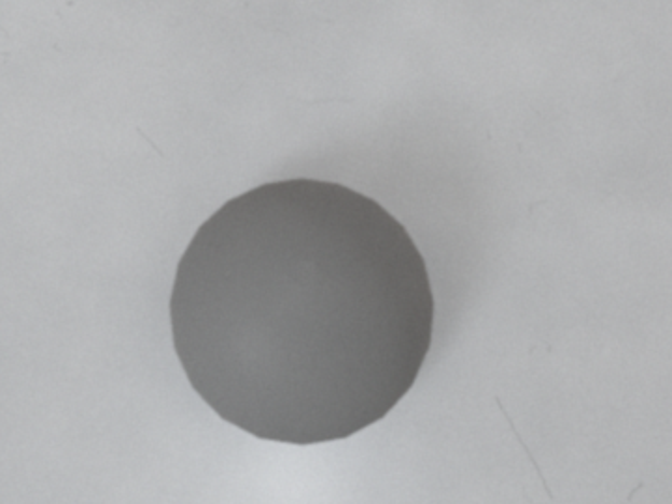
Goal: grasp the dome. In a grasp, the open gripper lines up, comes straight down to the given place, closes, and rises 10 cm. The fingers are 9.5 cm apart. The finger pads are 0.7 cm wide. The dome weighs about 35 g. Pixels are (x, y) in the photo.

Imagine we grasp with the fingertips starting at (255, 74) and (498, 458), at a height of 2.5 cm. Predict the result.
It slips out as the fingers close.
